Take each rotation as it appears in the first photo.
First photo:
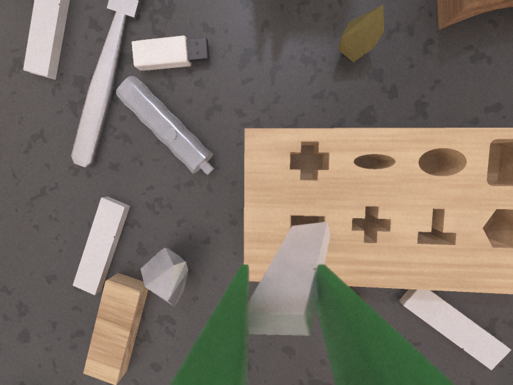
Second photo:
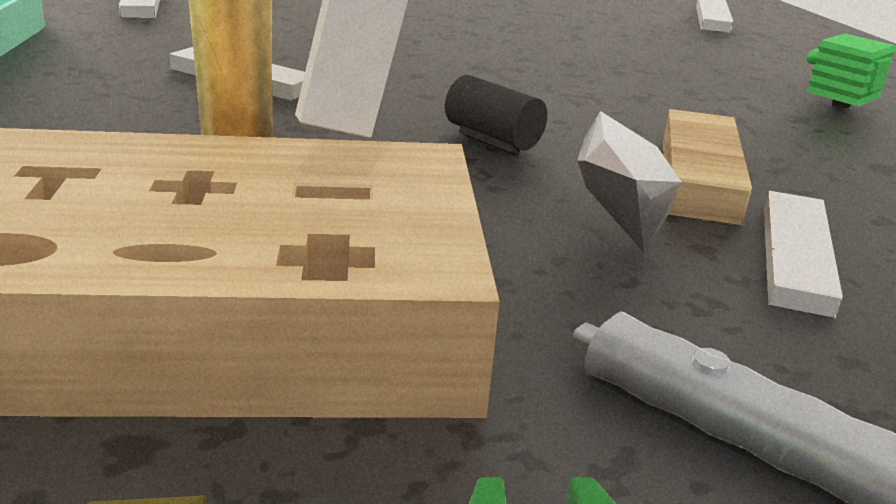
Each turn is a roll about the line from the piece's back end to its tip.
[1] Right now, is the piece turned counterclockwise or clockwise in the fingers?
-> counterclockwise
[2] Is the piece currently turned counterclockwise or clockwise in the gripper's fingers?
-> counterclockwise
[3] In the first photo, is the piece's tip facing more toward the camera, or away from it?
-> away
